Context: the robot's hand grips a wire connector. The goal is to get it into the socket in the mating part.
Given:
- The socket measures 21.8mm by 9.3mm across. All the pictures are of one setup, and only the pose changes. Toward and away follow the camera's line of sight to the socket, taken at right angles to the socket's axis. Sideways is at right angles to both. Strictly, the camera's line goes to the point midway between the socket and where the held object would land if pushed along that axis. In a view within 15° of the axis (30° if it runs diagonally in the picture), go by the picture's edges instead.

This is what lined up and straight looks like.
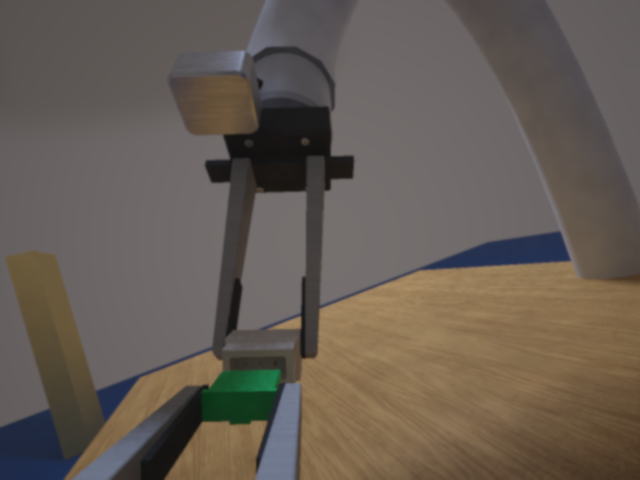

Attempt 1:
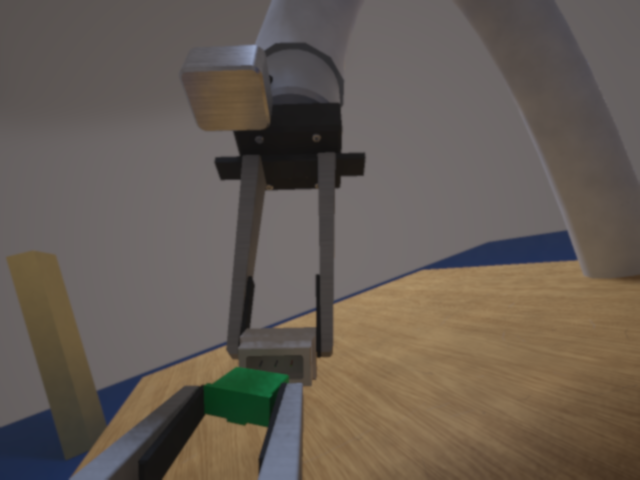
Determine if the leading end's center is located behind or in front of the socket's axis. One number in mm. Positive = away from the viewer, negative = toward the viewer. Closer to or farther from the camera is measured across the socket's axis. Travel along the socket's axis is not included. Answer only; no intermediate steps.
2.4

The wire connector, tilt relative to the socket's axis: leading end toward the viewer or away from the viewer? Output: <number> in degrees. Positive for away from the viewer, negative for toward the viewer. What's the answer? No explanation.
-6.6

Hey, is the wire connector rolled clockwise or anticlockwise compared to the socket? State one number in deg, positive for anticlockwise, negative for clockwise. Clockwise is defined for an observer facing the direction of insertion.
-3.1

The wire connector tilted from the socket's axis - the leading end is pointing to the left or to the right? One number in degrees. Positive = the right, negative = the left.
15.0
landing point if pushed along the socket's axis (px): (266, 371)
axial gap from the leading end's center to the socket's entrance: 9.8 mm

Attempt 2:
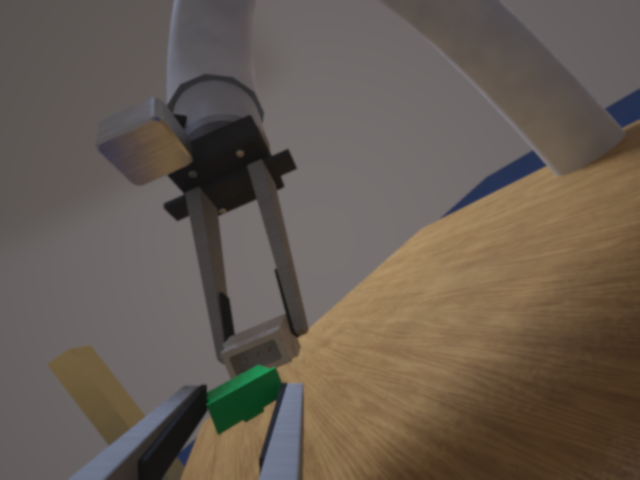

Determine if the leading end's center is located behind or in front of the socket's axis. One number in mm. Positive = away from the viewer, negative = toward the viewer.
0.3

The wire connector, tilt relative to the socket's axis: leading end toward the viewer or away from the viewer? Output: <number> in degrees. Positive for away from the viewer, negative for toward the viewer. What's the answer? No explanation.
27.4

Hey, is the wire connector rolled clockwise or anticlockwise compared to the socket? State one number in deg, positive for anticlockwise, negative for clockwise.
-1.8

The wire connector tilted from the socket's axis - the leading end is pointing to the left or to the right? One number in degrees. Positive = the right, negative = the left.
-15.6
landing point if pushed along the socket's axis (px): (255, 358)
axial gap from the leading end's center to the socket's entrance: 29.1 mm

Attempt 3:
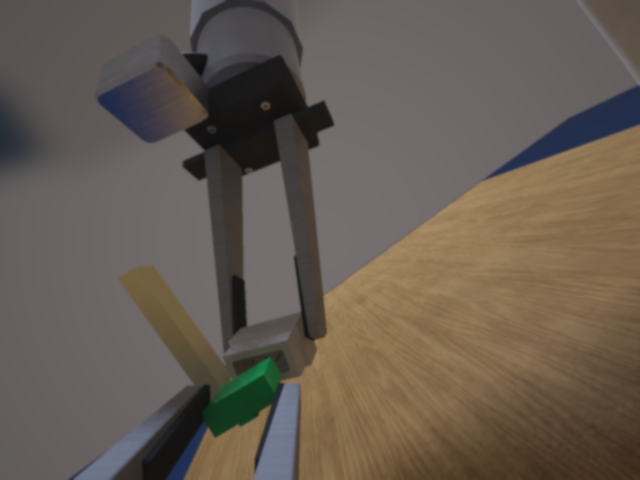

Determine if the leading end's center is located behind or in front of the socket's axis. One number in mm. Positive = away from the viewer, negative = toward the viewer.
0.1

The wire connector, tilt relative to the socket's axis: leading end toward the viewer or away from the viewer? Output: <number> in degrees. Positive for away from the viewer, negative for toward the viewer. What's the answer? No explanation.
14.2

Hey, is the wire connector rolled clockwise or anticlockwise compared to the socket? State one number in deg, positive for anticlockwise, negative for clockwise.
12.4

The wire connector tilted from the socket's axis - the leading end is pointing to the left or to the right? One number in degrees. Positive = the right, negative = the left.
-2.6
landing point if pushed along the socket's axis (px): (260, 366)
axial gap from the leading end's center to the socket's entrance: 9.5 mm

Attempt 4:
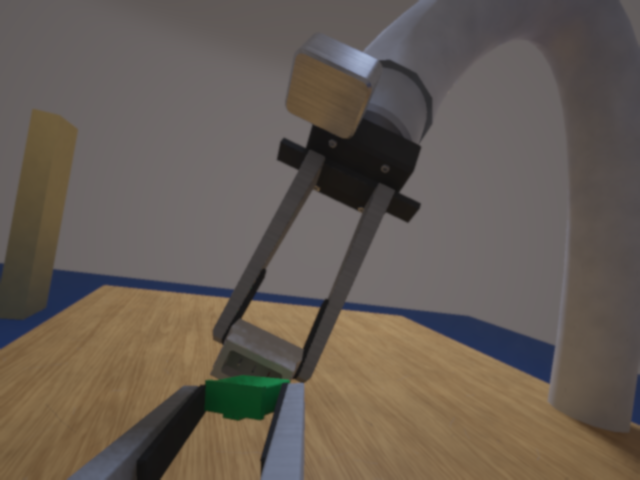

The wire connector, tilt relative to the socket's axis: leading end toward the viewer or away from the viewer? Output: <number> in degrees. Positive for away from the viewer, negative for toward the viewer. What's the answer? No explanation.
1.8

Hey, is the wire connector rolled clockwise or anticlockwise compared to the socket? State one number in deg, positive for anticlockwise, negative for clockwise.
28.6

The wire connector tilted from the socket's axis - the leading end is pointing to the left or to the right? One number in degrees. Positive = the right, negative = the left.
30.0
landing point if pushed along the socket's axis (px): (268, 380)
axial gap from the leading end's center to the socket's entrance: 7.6 mm

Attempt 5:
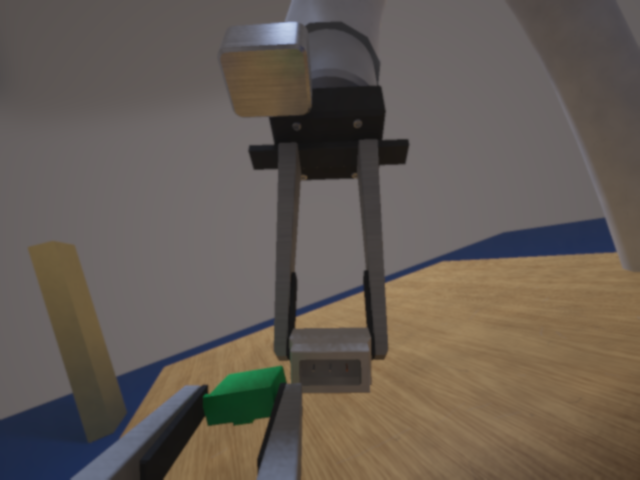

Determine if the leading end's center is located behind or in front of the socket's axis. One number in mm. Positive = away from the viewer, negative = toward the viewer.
9.7

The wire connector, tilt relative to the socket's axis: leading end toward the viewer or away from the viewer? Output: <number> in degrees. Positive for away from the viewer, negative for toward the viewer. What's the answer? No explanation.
-1.8

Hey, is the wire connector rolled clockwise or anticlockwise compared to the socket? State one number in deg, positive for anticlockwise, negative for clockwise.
11.3

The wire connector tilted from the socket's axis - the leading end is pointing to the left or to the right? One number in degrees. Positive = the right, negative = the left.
6.1
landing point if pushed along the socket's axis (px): (258, 379)
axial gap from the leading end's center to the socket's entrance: 1.3 mm
